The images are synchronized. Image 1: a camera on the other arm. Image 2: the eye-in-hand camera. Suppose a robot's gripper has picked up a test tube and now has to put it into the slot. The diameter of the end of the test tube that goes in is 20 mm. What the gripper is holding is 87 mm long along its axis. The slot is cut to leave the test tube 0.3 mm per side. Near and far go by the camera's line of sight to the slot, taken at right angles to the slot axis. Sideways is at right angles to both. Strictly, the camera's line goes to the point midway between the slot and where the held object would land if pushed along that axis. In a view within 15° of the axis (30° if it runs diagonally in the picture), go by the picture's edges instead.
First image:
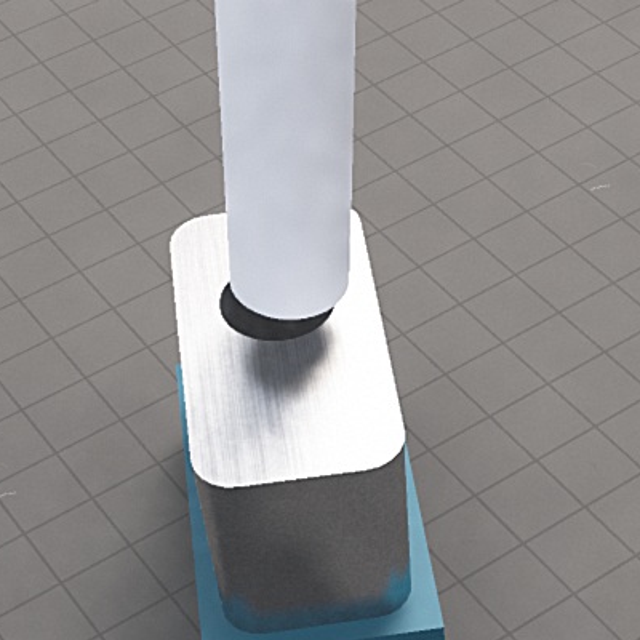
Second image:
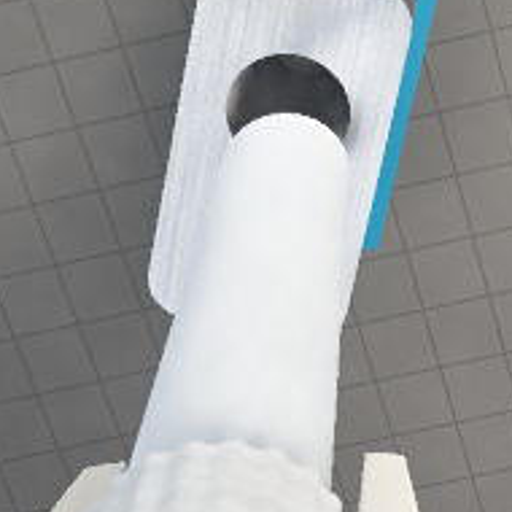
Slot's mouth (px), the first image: (277, 299)
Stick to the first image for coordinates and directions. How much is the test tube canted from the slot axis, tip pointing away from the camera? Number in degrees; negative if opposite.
-1
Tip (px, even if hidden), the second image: (286, 169)
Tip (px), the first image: (289, 283)
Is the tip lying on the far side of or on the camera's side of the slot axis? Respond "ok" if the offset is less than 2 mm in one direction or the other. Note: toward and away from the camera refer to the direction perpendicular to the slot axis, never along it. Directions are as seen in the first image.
Camera's side
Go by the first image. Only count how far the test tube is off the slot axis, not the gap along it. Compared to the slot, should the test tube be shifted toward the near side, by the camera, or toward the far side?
Toward the far side, 5.6 mm.
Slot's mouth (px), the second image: (288, 112)
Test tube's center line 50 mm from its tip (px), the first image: (285, 9)
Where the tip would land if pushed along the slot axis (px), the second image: (294, 145)
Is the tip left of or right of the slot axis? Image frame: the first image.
Right
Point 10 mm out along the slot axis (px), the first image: (272, 254)
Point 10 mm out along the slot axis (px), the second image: (277, 138)
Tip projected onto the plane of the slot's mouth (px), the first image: (294, 320)
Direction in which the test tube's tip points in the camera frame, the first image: [-0.04, 0.62, 0.79]
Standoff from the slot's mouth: 8.3 mm
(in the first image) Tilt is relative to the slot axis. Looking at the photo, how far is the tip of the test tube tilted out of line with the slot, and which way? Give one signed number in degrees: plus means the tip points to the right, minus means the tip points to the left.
-5°
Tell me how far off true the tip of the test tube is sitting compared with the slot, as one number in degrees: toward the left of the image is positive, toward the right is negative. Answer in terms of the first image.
5°
